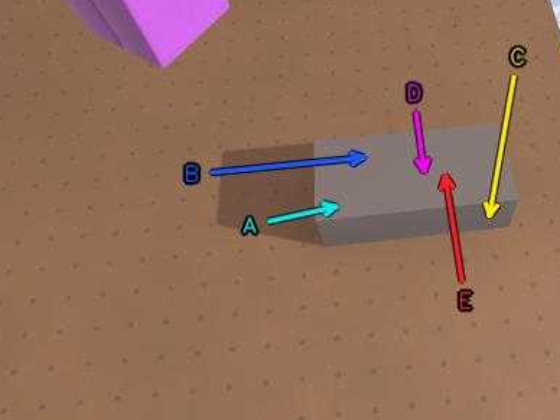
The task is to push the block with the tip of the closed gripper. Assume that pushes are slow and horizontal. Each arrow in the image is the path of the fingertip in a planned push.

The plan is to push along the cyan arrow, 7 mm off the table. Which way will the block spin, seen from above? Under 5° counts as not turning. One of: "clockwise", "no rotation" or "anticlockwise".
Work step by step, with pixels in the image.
The push goes from [269, 221] to [335, 206].
In the image, it goes mostly right.
The center of mass is at [413, 184]. Projected to the push's height, it's at [413, 189].
The push's line passes through the center of mass.
Pushing right, through the center of mass, slides it with almost no turn.
Answer: no rotation
